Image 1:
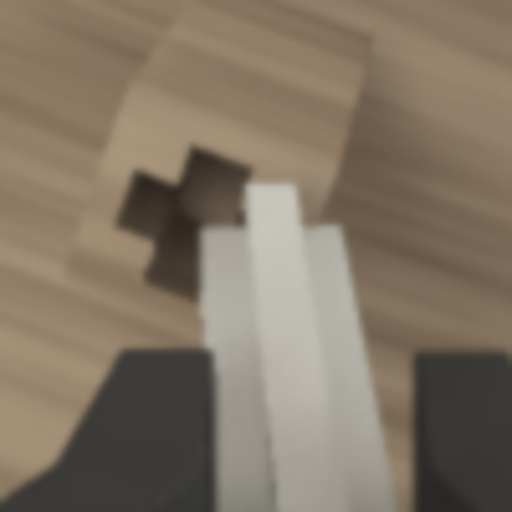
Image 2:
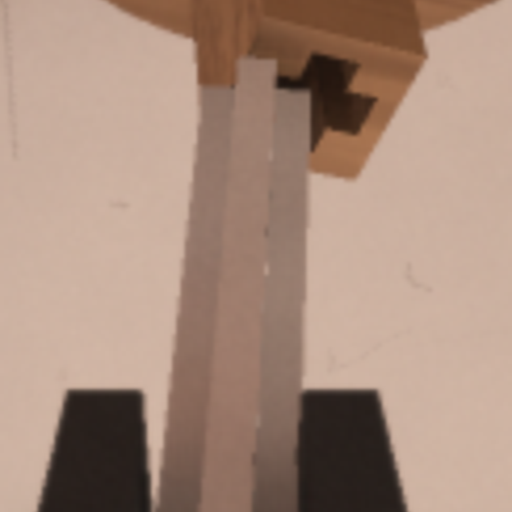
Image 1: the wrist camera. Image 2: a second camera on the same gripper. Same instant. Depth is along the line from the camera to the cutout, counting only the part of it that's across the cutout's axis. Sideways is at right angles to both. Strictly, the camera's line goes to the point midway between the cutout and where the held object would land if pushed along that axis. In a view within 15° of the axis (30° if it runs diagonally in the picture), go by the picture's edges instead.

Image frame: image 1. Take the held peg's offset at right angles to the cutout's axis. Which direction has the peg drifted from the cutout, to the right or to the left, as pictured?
It has drifted to the right.
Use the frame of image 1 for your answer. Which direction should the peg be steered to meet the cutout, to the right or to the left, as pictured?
It should be steered to the left.
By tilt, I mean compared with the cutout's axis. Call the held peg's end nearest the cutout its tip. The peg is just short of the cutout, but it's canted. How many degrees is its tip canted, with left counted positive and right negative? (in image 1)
+9°
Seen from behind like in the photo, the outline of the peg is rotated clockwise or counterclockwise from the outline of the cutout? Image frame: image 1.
counterclockwise
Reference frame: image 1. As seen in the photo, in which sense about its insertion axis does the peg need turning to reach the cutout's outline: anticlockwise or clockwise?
clockwise
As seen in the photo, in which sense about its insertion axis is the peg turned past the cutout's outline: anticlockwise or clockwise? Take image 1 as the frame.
anticlockwise
